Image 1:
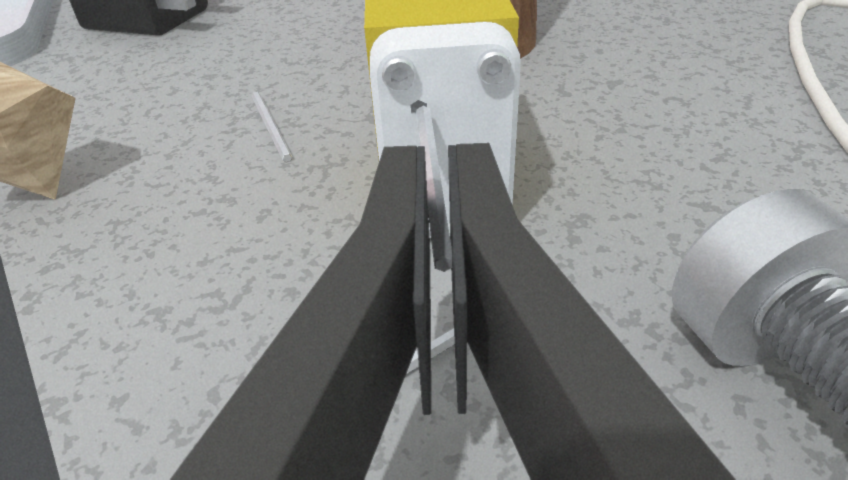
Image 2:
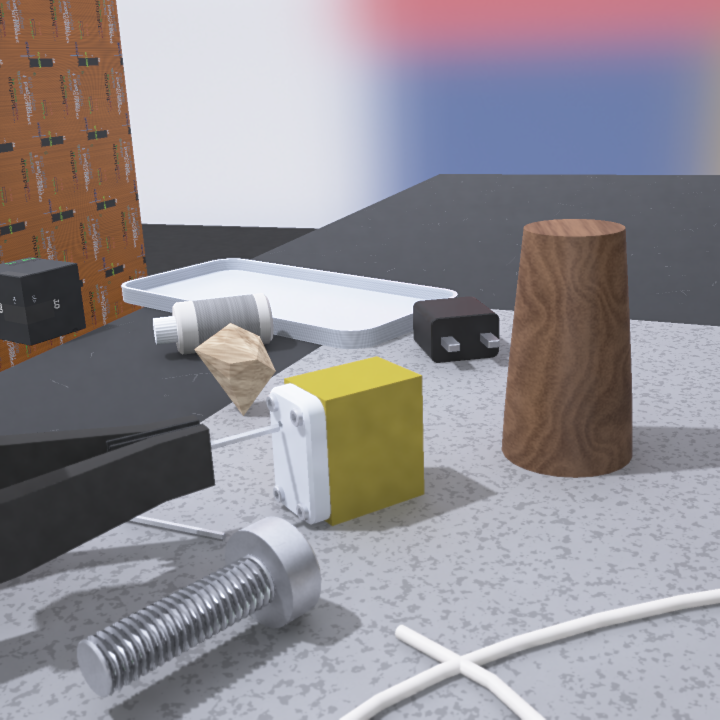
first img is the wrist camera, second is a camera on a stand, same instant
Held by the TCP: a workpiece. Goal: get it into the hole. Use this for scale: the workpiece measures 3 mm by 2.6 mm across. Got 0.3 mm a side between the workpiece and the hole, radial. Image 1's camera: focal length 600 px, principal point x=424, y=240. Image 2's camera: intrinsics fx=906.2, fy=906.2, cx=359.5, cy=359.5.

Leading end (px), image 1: x=423, y=112
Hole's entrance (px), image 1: x=418, y=108
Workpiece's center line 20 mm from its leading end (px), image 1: x=430, y=167
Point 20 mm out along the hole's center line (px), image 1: x=425, y=163
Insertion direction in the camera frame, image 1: [-0.06, -0.63, 0.77]
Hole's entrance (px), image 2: x=280, y=425
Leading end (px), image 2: x=278, y=427
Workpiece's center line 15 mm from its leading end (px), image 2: x=240, y=437
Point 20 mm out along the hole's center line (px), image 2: x=229, y=438
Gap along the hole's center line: 1.3 mm
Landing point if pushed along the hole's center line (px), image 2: x=281, y=426
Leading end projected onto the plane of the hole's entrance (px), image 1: x=423, y=109
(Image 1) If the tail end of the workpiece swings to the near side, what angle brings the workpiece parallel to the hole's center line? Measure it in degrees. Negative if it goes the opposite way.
0.0
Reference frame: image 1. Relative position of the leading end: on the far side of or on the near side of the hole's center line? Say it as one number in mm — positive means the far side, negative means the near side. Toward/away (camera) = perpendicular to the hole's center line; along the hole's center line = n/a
0.3
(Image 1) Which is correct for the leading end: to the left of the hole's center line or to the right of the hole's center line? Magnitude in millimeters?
0.8 mm right
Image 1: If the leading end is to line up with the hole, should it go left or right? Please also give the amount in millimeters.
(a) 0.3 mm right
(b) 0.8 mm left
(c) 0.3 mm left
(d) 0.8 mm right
b
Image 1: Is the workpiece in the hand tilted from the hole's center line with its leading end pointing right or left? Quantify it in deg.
0.0 degrees
